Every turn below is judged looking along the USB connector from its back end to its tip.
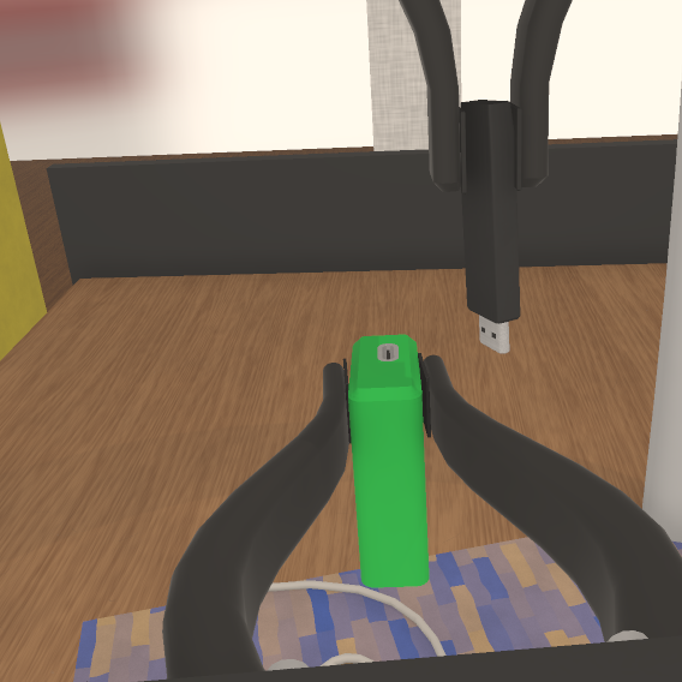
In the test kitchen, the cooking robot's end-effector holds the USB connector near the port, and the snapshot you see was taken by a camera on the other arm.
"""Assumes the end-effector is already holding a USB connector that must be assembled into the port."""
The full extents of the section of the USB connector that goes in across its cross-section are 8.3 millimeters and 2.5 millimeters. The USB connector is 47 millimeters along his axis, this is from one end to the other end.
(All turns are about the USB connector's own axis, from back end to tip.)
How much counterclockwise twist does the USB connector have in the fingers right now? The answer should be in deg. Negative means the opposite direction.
26.0
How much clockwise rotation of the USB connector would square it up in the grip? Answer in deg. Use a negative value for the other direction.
26.0
